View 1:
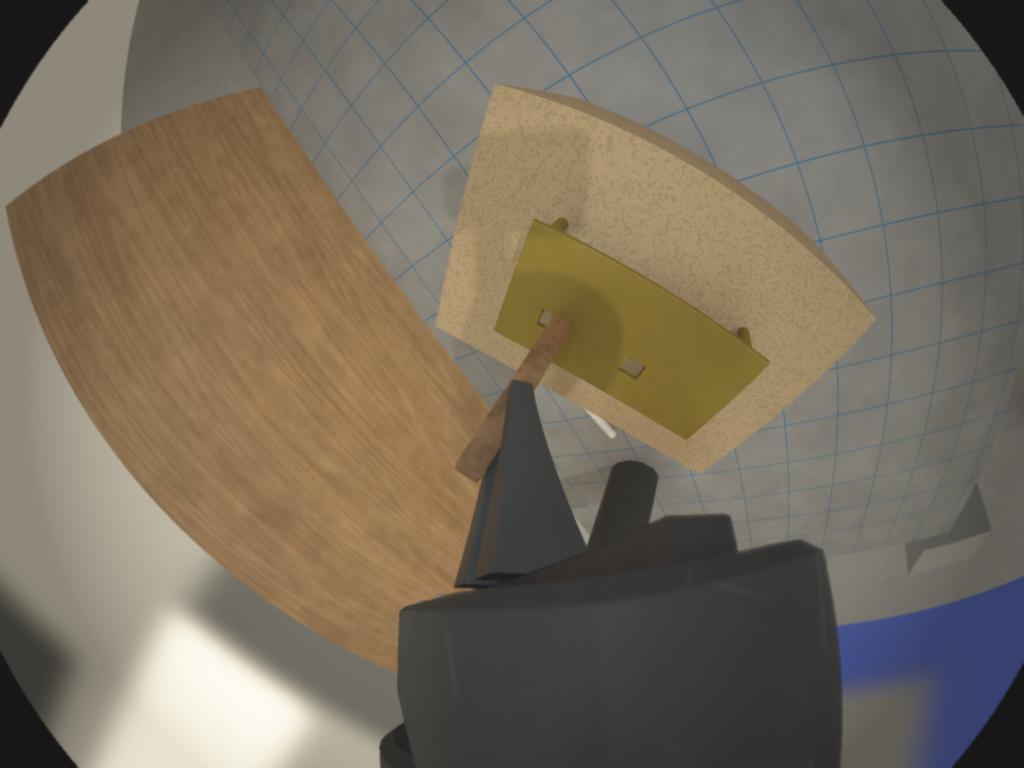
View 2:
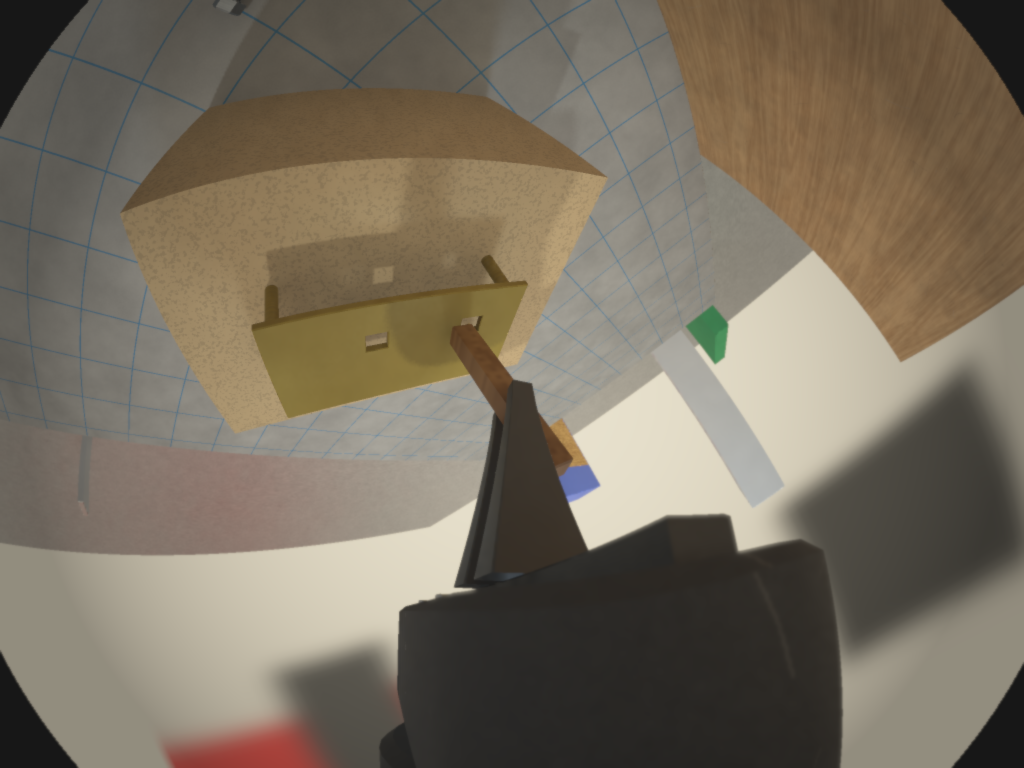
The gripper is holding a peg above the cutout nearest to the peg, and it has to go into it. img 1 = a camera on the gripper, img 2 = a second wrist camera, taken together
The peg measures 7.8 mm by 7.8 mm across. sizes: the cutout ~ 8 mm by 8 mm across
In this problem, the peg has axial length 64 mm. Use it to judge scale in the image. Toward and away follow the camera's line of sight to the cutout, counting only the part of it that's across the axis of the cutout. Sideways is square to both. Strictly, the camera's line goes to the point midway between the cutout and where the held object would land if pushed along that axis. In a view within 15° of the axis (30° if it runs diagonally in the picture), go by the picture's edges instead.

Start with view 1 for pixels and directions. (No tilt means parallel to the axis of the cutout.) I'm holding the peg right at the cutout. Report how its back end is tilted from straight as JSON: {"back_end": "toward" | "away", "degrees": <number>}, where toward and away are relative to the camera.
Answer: {"back_end": "away", "degrees": 11}
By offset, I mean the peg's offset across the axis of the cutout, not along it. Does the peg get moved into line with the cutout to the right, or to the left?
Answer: left
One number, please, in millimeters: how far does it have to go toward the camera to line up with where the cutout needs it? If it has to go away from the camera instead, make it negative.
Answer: -2.7 mm
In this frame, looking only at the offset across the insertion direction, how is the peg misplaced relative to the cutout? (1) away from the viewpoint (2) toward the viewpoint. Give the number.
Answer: 2
